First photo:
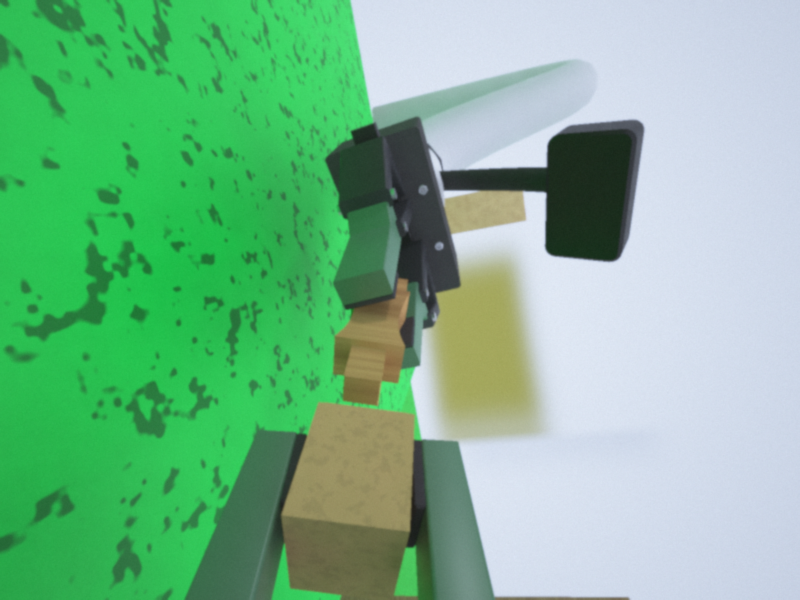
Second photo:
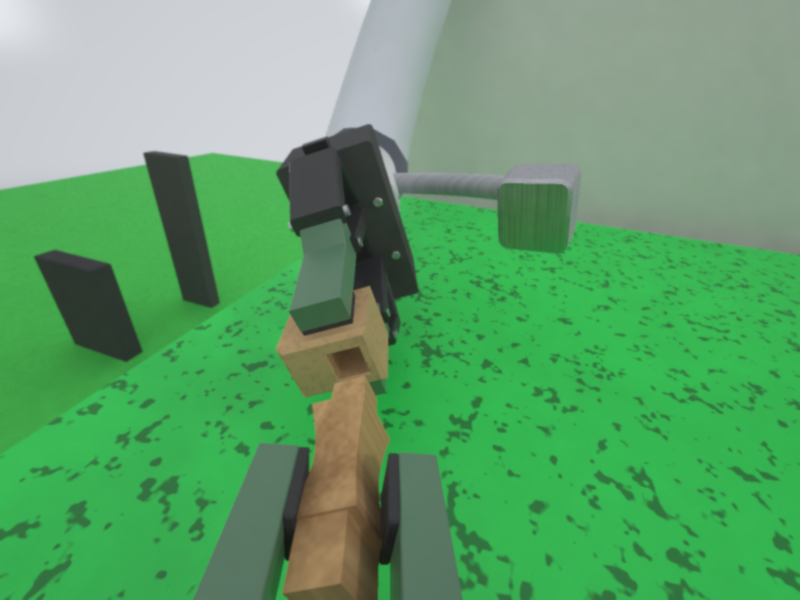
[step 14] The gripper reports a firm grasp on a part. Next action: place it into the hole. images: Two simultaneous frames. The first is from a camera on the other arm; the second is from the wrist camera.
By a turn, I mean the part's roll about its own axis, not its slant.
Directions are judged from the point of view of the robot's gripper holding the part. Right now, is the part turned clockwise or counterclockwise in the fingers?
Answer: Counterclockwise

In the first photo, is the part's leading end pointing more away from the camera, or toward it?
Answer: Toward
